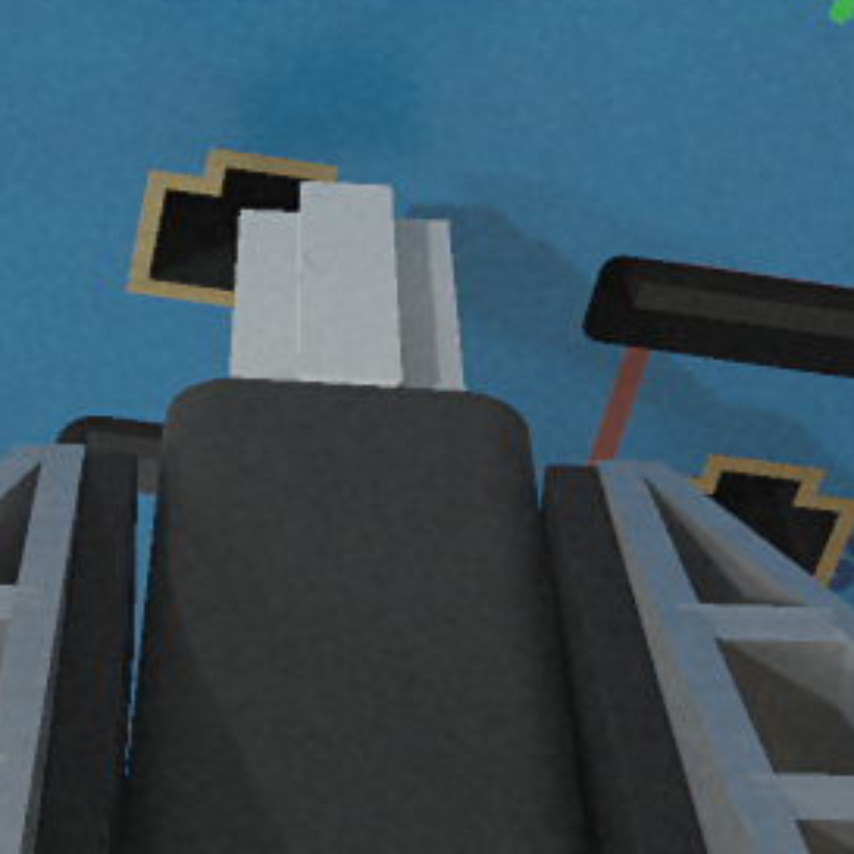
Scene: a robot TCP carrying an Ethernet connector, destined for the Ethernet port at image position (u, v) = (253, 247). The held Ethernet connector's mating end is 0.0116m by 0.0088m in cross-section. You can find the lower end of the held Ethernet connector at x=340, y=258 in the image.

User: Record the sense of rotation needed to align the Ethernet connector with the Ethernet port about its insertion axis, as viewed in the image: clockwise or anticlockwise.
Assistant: clockwise
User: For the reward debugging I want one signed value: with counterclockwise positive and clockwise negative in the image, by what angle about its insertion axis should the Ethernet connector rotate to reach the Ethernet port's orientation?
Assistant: -8°
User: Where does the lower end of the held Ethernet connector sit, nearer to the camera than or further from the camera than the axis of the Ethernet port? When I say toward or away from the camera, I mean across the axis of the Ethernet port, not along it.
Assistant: nearer
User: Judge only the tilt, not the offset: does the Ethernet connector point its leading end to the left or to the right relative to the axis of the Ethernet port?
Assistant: right
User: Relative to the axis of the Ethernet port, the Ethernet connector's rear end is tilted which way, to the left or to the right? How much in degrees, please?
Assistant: left, 2 deg
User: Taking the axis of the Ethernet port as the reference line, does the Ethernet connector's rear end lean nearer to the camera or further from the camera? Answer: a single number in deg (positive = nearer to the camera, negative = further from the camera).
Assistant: 0
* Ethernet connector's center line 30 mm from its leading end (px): x=346, y=751
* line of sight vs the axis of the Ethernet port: 40 deg
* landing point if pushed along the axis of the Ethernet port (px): x=335, y=183
